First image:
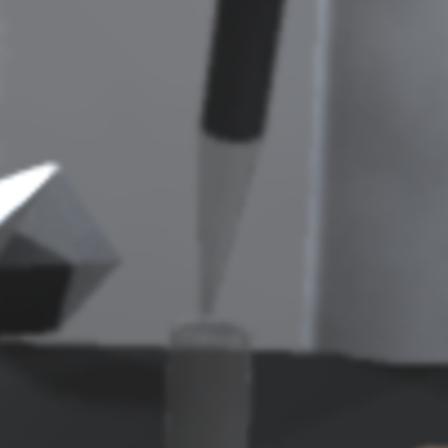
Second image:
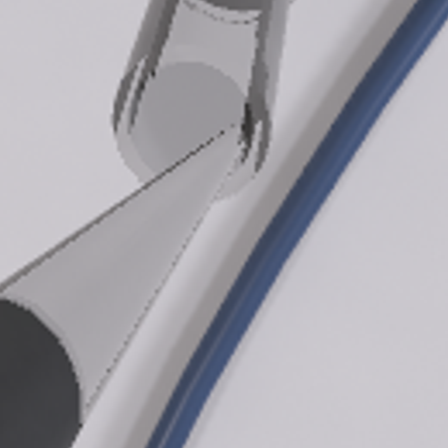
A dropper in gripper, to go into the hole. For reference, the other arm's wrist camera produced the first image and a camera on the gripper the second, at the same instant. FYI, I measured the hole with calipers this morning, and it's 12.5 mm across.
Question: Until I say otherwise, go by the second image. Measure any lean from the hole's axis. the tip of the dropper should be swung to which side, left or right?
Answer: left

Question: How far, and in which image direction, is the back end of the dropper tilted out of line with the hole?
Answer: 18.3° to the left
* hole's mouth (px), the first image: (211, 329)
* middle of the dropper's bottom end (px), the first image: (205, 313)
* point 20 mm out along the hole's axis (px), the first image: (216, 229)
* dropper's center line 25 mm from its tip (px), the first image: (221, 203)
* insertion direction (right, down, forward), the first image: [-0.02, 0.99, 0.17]
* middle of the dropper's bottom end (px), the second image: (235, 138)
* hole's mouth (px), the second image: (190, 124)
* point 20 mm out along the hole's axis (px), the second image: (162, 238)
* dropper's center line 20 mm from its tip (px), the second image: (141, 240)
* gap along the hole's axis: 2.1 mm
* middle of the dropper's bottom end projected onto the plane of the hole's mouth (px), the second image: (237, 128)
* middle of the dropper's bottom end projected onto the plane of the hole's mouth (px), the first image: (204, 323)

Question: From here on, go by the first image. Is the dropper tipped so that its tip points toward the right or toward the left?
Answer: Its tip points toward the left.

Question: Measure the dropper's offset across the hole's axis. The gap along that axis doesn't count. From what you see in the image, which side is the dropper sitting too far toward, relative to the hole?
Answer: The left
